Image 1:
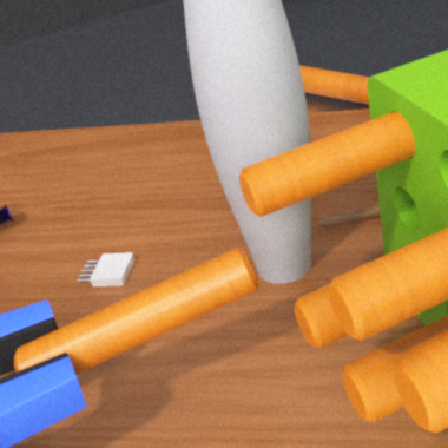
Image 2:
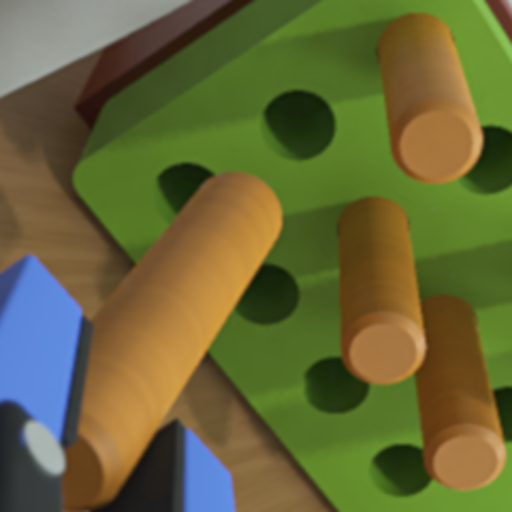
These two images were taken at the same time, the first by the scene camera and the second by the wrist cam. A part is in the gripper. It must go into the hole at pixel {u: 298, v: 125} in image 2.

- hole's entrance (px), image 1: (406, 209)
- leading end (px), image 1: (252, 266)
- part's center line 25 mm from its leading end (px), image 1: (166, 306)
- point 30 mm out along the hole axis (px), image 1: (310, 249)
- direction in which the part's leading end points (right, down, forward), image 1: [0.91, -0.41, 0.09]
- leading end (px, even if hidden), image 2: (240, 210)
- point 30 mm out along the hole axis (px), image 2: (295, 195)
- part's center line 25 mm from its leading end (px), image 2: (185, 286)
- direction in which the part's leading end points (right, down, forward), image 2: [0.25, -0.42, 0.87]
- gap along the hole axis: 45 mm
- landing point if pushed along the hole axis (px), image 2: (255, 103)
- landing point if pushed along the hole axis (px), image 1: (393, 207)
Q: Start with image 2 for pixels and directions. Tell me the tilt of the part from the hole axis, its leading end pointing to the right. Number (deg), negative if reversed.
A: 13
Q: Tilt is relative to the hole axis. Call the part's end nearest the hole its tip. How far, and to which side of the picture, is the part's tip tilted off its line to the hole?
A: 13° to the right
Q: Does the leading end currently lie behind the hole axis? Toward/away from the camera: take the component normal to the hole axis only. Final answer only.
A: no
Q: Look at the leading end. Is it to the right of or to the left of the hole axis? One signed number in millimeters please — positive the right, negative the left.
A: -8
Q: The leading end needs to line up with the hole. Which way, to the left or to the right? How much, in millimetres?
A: 8 mm right
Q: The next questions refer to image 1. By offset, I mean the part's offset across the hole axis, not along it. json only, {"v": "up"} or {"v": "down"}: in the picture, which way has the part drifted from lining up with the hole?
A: {"v": "up"}
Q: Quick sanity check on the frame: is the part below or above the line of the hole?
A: Above
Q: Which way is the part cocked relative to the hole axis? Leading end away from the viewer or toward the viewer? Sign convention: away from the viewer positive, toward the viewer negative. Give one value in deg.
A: -12
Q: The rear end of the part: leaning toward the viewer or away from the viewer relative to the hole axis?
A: away
